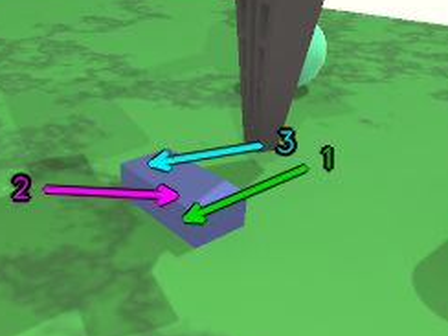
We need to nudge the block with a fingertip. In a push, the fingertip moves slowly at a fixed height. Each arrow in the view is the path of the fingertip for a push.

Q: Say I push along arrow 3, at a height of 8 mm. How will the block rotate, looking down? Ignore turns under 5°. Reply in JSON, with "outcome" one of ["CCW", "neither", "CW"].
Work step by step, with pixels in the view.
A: The push goes from (259, 145) to (152, 163).
In the view, it goes mostly left.
The center of mass is at (180, 193).
The push's line passes above the center of mass.
Pushing left, above the center of mass, turns it counterclockwise.
Answer: {"outcome": "CCW"}
